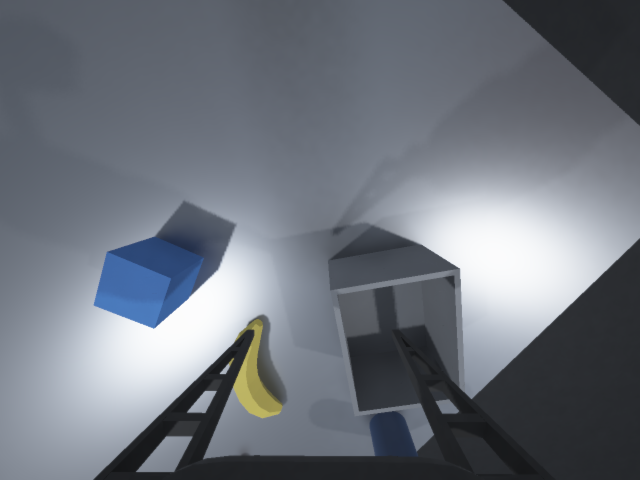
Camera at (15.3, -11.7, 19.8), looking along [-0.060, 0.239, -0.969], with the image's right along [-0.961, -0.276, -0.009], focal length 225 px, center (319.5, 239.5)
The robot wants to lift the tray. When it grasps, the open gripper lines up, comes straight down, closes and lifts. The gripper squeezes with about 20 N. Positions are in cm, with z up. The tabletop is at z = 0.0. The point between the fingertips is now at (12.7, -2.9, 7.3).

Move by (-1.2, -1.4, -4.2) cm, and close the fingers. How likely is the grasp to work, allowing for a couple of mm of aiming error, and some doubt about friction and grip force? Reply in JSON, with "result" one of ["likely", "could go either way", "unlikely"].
{"result": "likely"}

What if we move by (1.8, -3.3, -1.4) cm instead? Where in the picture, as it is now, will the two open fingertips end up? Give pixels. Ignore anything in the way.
(244, 270) and (376, 269)

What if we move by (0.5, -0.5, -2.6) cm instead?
(258, 302) and (376, 302)

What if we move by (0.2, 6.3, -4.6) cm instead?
(253, 357) and (349, 357)

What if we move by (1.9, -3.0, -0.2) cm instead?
(235, 281) and (378, 281)

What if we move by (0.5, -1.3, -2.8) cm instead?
(262, 291) and (380, 291)

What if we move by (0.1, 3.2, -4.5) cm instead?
(260, 329) and (361, 329)

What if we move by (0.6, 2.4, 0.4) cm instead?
(236, 364) and (371, 364)

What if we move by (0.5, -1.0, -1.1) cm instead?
(255, 307) and (384, 307)
